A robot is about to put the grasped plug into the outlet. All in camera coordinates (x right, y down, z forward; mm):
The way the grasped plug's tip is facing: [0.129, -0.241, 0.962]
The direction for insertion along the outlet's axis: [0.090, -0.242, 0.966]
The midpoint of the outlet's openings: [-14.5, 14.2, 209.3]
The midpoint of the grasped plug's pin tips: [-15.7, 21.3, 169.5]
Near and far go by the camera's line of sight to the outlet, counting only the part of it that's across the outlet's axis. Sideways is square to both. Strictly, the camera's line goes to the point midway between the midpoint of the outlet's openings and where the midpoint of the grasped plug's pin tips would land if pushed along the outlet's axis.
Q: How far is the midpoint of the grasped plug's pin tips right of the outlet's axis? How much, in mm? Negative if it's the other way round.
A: +1
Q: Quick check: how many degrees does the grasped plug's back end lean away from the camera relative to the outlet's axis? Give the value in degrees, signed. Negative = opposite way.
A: +1
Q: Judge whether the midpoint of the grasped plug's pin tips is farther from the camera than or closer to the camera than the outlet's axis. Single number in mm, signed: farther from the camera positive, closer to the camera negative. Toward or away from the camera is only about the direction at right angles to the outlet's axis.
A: -4
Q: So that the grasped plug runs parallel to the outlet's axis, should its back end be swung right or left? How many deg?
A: right, 2°
